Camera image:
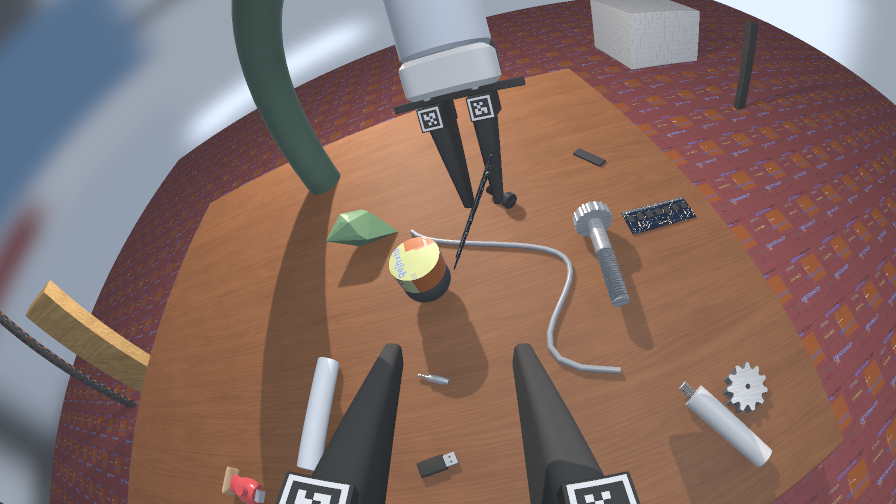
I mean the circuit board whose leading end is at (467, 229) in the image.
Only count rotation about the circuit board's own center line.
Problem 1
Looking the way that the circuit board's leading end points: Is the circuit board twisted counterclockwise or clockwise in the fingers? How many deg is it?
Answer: counterclockwise, 30 degrees
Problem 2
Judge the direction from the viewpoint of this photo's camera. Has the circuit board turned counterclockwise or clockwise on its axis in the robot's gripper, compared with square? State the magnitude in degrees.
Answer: clockwise, 30 degrees
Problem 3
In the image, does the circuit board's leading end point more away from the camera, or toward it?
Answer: toward
